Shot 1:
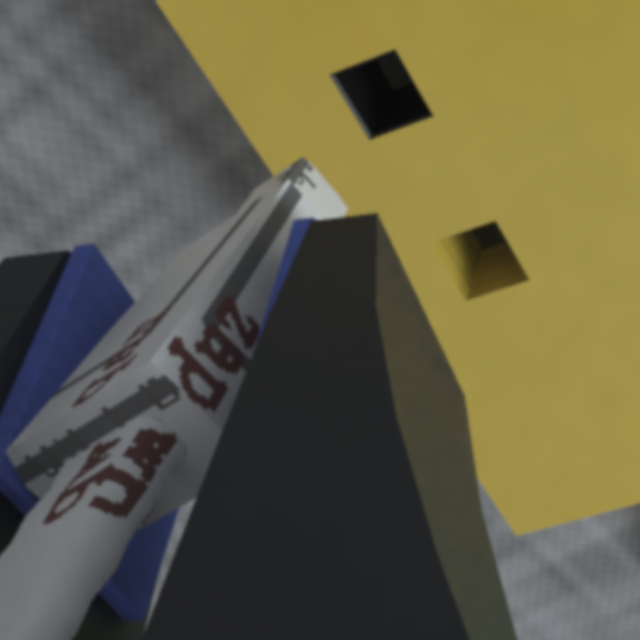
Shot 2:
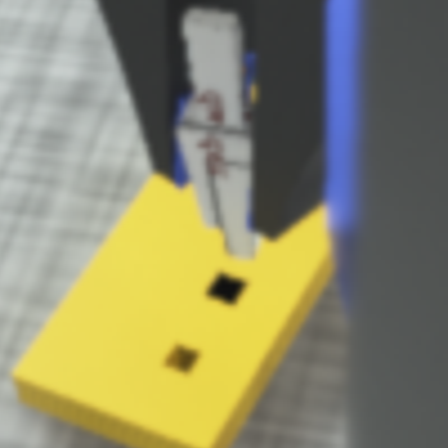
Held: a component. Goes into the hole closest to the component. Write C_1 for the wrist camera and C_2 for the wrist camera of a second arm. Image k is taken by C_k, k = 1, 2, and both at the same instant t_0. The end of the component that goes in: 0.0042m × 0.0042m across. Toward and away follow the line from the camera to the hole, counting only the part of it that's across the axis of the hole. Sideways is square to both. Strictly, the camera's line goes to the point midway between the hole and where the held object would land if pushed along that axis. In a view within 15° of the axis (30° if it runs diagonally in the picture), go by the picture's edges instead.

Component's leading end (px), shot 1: (309, 187)
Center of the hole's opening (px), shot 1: (381, 95)
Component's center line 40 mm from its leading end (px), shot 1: (21, 612)
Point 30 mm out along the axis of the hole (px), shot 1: (248, 354)
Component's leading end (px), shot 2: (244, 252)
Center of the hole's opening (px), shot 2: (226, 288)
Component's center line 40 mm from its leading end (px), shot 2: (217, 61)
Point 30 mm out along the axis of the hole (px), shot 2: (212, 151)
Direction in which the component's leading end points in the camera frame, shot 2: [0.06, 0.56, 0.82]
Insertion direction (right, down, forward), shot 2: [0.03, 0.61, 0.79]
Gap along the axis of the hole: 9 mm
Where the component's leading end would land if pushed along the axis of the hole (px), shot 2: (248, 292)
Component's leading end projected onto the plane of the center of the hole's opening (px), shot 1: (346, 119)
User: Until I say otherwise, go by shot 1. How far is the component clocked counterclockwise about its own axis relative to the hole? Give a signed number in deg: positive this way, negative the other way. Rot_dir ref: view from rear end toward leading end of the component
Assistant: 11
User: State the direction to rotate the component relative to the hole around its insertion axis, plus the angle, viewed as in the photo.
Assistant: clockwise, 11°
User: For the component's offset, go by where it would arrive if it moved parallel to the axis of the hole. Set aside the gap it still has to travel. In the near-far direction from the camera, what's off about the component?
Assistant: It's too far from the camera.
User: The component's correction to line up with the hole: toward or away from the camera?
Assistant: Toward
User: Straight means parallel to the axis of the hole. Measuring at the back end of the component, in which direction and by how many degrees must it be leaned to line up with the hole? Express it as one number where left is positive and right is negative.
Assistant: -3°
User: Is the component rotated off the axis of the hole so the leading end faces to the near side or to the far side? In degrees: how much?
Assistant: Far side, 2 degrees
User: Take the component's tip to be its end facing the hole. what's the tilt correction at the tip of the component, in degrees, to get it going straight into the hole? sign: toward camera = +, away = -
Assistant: +2°
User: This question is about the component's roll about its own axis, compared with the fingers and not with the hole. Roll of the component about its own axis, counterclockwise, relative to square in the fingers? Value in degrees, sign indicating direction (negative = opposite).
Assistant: 24
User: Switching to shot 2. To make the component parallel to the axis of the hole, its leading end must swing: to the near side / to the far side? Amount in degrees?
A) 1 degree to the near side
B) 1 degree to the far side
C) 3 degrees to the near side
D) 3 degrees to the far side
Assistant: C
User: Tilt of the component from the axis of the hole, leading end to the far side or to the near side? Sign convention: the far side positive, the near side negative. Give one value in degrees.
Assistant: 3
